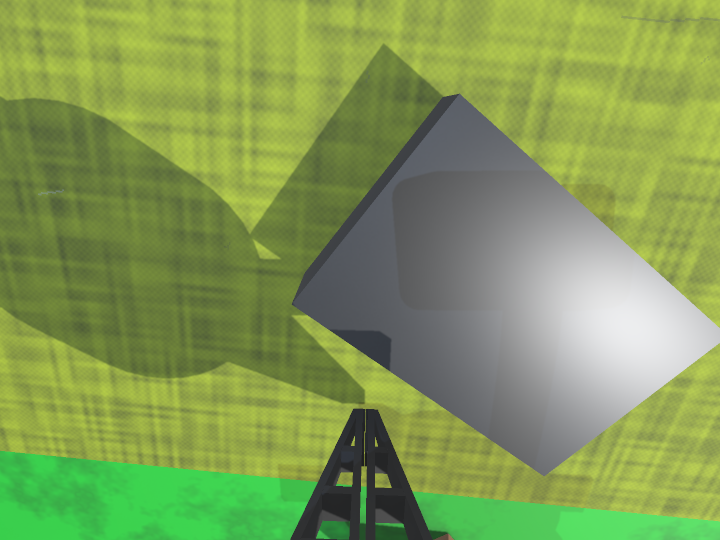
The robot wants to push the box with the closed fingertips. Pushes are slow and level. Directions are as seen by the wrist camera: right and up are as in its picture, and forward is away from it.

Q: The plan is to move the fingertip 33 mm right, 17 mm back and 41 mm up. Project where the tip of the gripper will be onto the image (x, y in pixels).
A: (460, 317)

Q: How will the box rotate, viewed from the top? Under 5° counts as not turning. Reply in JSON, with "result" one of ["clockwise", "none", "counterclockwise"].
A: {"result": "none"}

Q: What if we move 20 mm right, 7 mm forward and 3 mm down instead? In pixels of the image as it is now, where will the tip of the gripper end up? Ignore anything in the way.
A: (413, 418)
